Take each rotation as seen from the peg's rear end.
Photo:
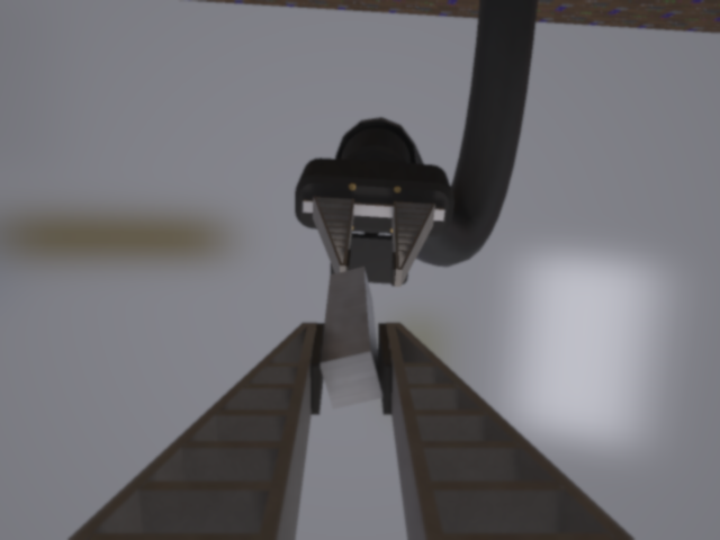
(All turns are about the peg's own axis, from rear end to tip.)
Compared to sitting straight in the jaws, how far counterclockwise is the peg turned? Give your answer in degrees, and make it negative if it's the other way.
+14
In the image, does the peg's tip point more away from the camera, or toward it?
away
